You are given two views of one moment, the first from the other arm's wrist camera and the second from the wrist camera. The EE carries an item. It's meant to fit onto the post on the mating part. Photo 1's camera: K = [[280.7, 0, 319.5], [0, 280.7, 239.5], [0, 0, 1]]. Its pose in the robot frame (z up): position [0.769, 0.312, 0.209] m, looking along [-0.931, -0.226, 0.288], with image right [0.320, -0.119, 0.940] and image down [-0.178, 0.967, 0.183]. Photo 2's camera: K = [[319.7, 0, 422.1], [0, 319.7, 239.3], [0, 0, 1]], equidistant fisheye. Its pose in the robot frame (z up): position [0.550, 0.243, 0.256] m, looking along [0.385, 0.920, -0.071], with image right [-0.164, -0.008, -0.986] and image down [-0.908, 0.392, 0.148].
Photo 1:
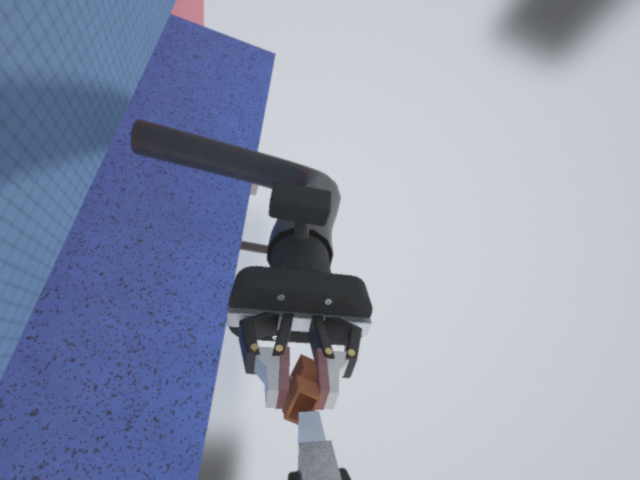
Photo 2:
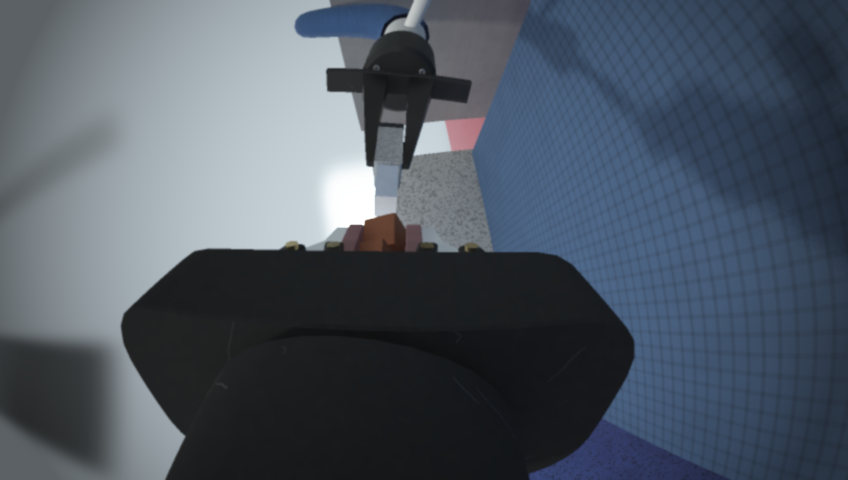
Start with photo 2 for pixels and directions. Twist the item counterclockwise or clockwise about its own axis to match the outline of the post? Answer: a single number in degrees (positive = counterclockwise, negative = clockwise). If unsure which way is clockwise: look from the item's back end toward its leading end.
-25
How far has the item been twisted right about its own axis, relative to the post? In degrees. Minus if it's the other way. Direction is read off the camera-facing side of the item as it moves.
-25
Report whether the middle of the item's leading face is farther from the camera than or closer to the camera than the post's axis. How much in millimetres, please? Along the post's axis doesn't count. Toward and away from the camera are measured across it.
1 mm closer
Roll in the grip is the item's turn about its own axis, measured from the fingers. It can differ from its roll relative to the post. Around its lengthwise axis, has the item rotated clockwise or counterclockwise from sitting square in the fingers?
Counterclockwise
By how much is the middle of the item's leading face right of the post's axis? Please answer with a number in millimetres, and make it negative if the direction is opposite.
2
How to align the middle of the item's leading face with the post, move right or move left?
Left
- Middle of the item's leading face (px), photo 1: [302, 408]
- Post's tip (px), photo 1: [308, 425]
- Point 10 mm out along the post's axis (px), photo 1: [306, 412]
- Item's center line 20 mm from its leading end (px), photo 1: [299, 389]
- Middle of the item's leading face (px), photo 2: [387, 228]
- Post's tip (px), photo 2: [385, 207]
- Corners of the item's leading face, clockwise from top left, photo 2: [363, 219], [395, 211], [410, 236], [380, 242]
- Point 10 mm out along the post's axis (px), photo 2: [383, 224]
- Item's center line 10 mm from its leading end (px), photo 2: [386, 247]
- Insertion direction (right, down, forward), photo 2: [-0.03, -0.80, 0.60]
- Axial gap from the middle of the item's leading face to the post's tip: 13 mm
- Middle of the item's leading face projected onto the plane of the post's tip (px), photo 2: [388, 206]
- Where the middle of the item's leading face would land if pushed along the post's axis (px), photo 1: [305, 424]
